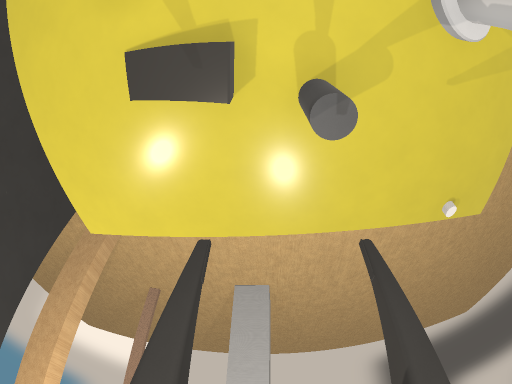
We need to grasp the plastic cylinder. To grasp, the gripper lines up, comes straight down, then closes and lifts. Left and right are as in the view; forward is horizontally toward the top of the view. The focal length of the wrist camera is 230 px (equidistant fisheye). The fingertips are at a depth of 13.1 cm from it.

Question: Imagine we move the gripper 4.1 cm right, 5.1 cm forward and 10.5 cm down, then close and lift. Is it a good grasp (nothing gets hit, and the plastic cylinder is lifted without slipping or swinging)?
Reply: Yes
